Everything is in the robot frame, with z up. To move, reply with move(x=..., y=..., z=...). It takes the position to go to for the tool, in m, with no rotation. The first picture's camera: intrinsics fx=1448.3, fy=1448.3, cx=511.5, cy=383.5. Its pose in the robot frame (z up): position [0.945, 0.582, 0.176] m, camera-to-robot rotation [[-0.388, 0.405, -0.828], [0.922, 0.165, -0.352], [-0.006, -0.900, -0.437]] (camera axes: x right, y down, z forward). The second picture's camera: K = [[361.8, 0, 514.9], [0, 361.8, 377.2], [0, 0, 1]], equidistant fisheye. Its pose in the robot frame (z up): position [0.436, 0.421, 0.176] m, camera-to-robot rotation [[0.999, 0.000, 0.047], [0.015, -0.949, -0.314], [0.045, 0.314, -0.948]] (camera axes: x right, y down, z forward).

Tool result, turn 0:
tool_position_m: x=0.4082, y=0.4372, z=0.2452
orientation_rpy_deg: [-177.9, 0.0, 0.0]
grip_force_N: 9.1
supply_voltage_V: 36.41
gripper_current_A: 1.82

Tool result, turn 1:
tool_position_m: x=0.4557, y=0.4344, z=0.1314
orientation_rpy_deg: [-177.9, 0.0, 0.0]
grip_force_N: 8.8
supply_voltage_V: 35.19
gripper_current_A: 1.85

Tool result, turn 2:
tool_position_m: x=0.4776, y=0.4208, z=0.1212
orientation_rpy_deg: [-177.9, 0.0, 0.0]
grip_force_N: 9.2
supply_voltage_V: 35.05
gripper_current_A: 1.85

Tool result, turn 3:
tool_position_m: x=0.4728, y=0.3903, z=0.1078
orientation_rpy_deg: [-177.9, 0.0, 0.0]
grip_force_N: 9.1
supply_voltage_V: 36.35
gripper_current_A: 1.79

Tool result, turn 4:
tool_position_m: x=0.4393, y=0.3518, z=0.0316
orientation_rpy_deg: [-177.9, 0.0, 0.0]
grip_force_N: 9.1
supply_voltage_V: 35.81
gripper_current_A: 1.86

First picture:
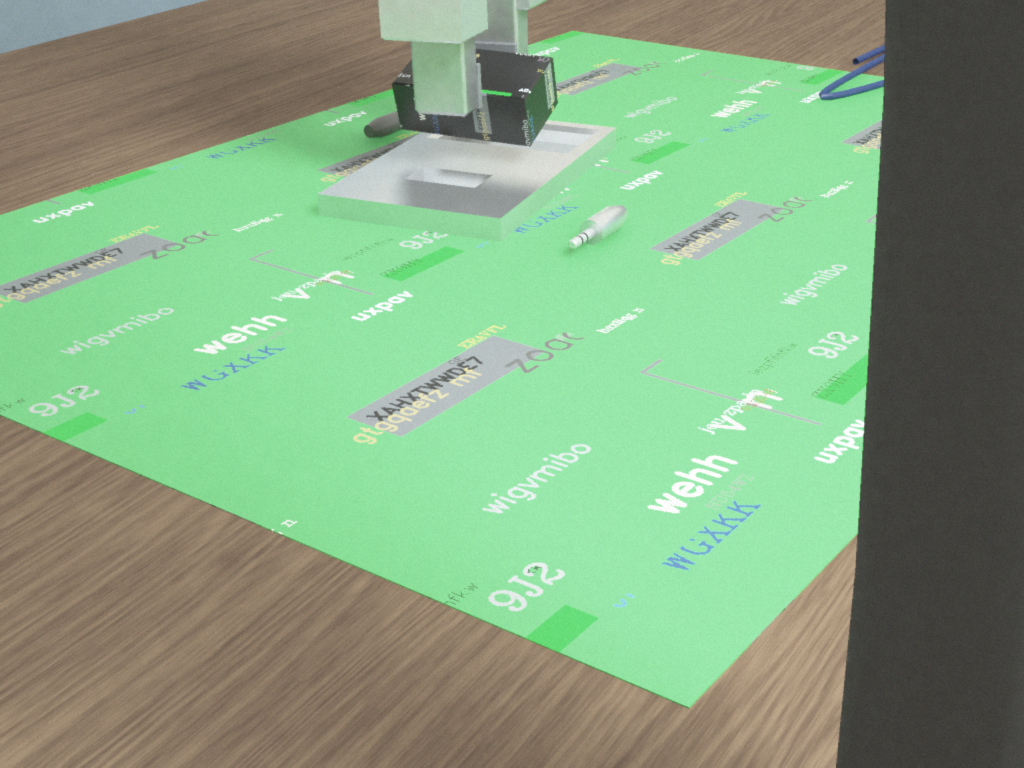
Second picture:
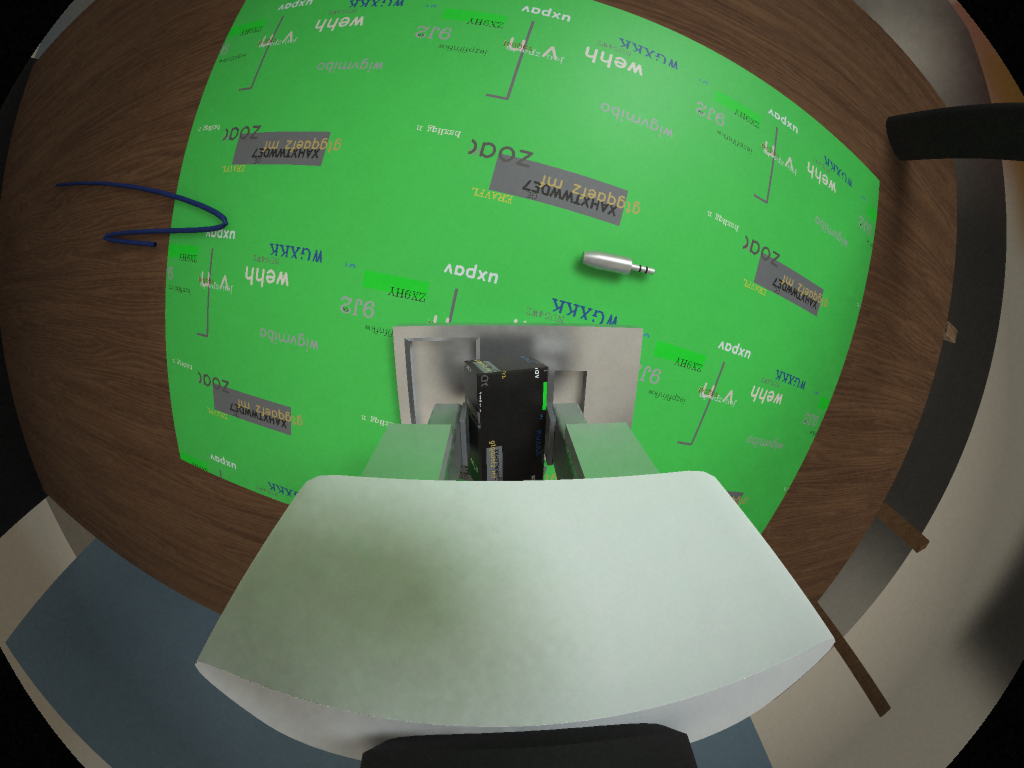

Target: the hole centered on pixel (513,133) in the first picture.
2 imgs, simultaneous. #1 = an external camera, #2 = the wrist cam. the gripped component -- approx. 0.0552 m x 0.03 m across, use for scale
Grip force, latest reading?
9.1 N
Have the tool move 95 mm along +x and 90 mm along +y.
move(x=0.5343, y=0.4418, z=0.0316)
